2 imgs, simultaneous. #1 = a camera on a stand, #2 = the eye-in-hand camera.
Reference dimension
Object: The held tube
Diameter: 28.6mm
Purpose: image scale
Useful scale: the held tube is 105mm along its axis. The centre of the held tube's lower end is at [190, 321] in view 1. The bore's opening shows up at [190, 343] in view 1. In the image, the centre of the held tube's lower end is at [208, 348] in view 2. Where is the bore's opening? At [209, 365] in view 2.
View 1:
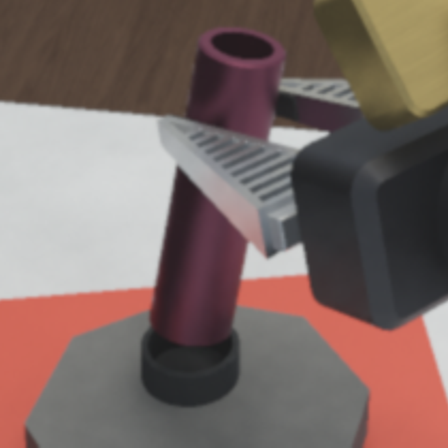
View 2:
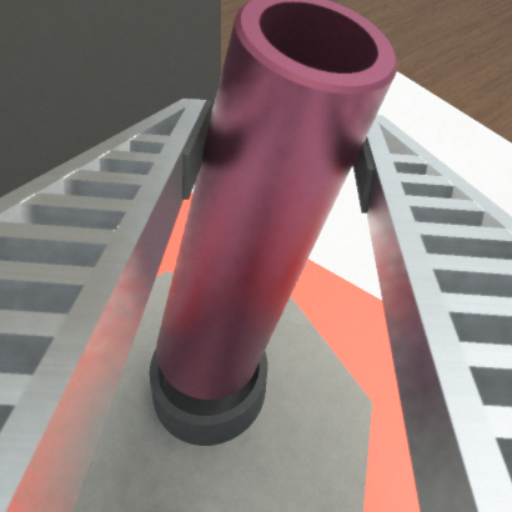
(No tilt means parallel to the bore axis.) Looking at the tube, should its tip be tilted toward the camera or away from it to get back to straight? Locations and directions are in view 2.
toward
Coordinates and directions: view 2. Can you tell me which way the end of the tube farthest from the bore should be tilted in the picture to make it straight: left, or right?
Left
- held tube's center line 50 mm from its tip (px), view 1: [214, 193]
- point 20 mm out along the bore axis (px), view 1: [190, 297]
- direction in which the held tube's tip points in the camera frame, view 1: [-0.21, 0.92, 0.34]
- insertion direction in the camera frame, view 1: [-0.06, 0.88, 0.47]
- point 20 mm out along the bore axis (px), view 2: [208, 327]
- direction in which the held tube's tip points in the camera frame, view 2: [-0.27, 0.73, 0.63]
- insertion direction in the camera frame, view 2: [-0.08, 0.76, 0.65]
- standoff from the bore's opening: 9.5 mm
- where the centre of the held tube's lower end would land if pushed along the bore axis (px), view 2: [209, 365]
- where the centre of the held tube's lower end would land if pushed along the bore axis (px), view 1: [190, 343]
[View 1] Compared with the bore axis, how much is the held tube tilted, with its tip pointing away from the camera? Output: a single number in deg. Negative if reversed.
-7
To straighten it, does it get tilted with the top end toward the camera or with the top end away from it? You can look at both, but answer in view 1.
Top toward
